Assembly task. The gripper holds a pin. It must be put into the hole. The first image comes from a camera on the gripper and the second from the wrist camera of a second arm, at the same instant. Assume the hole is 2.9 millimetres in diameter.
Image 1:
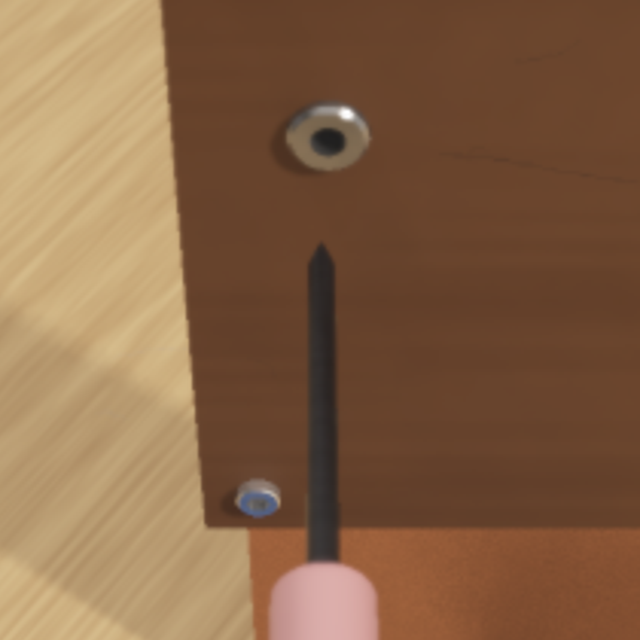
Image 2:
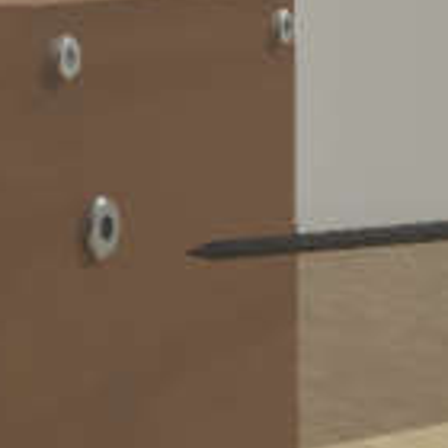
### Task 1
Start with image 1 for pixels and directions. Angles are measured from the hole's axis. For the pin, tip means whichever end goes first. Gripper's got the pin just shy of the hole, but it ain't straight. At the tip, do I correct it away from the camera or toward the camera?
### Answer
Toward
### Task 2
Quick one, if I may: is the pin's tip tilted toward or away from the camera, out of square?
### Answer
Away
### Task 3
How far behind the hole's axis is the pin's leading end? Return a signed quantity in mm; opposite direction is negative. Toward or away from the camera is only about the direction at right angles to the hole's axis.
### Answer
2.0
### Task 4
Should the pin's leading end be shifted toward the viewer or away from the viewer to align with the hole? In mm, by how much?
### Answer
toward, 2.0 mm
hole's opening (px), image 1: [328, 142]
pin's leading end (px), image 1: [321, 243]
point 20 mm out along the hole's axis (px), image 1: [326, 323]
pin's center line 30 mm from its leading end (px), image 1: [323, 519]
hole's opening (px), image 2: [106, 228]
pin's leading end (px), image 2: [186, 253]
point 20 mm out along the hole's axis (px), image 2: [280, 240]
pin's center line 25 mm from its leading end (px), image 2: [416, 233]
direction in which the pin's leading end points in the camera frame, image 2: [-0.88, 0.11, 0.46]
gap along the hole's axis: 9.7 mm
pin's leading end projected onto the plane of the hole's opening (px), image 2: [104, 247]
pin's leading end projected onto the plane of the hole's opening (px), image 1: [322, 161]
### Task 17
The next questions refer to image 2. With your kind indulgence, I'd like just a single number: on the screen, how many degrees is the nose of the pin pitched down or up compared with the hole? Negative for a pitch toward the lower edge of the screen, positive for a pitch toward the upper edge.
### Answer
-8°
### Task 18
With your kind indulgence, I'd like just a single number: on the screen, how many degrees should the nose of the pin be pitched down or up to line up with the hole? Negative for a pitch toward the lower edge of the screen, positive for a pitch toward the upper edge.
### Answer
+8°
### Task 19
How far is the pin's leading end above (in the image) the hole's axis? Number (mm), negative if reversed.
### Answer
-2.0
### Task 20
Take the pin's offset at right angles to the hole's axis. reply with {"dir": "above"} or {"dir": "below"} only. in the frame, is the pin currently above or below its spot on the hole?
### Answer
{"dir": "below"}
